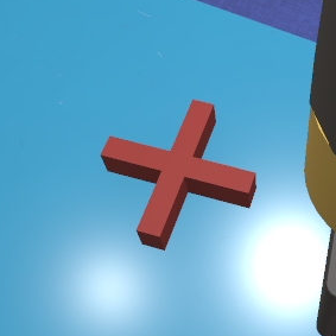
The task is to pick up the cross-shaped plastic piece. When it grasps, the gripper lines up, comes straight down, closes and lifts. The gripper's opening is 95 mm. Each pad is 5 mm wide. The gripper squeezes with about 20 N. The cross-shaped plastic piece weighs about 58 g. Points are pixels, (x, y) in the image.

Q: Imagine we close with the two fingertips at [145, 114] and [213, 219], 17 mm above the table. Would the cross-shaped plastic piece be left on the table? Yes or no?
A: No
